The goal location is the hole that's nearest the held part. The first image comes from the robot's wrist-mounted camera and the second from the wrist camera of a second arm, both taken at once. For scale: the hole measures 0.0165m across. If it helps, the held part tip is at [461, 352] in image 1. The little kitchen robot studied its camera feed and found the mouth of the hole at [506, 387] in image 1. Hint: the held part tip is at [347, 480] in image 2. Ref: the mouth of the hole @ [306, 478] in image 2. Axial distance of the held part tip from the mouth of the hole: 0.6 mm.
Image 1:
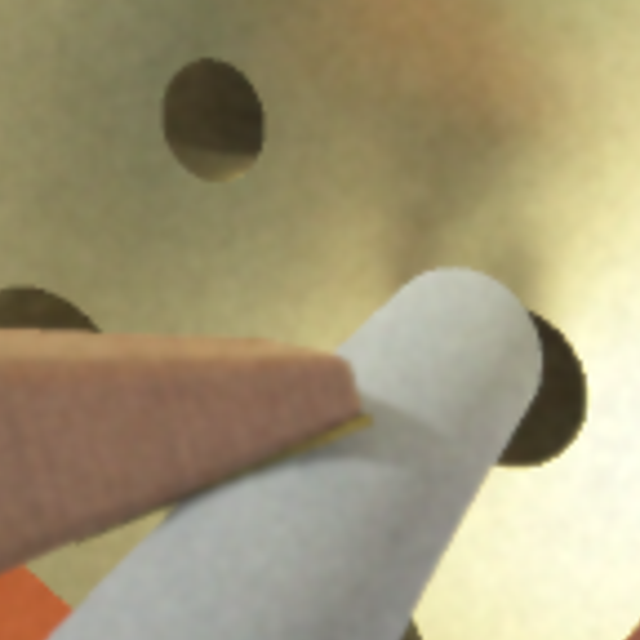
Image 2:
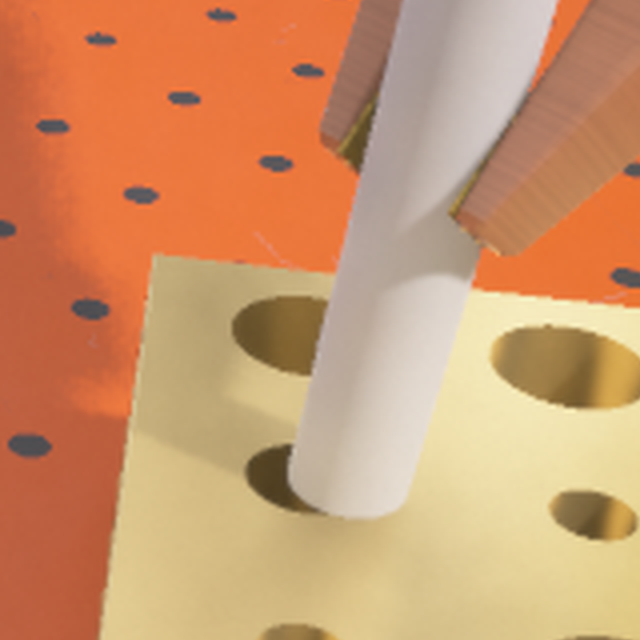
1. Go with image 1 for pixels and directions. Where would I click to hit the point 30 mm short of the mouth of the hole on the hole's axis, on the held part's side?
[426, 522]
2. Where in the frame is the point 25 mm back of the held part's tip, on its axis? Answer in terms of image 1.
[391, 441]
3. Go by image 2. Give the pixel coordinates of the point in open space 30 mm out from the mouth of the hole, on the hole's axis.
[352, 280]
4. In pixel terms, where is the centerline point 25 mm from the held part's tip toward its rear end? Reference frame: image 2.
[391, 322]
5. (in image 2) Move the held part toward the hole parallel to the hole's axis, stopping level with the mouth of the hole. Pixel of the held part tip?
[346, 484]
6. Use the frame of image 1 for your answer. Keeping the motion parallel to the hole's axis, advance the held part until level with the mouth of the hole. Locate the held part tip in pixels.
[462, 350]
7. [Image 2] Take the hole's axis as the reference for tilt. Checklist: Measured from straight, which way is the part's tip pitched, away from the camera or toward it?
The tip is pitched 3° away from the camera.
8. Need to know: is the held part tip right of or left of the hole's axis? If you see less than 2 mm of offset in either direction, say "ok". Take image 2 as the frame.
Right
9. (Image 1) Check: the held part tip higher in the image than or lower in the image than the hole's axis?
Higher
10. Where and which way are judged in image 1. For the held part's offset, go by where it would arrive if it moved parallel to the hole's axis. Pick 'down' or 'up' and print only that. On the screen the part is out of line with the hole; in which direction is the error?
up
